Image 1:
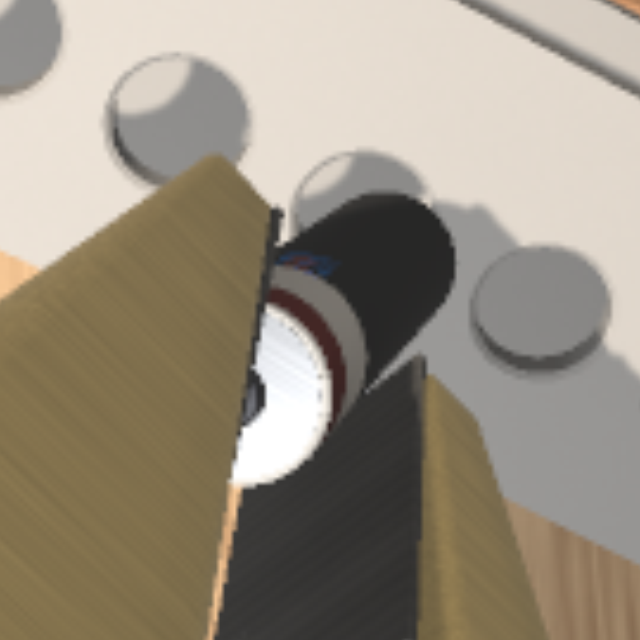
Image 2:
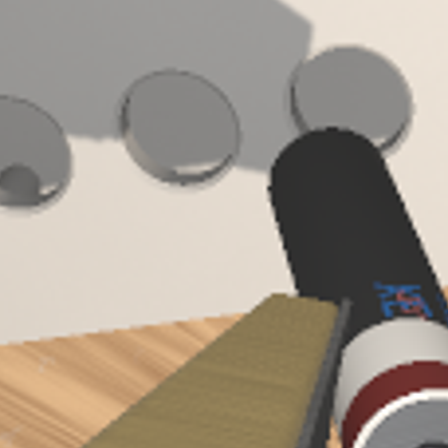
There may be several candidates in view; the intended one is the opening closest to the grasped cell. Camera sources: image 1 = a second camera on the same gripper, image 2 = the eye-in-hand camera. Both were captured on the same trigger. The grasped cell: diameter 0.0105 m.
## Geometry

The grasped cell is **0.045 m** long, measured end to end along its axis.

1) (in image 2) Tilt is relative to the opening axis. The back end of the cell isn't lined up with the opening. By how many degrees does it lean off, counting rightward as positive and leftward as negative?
+16°
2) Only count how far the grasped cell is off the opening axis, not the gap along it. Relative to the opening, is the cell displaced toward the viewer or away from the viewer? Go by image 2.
Away from the viewer
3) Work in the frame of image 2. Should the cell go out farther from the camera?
No
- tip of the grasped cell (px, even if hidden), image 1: (386, 261)
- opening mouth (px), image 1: (364, 222)
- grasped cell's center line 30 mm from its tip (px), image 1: (294, 341)
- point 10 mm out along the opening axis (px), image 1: (364, 268)
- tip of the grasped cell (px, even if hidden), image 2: (328, 182)
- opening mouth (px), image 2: (348, 107)
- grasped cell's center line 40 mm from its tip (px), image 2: (418, 430)
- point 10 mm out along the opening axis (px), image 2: (334, 147)
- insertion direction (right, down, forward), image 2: [0.07, -0.46, 0.88]
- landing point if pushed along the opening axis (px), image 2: (346, 130)
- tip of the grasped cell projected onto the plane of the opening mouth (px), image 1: (385, 203)
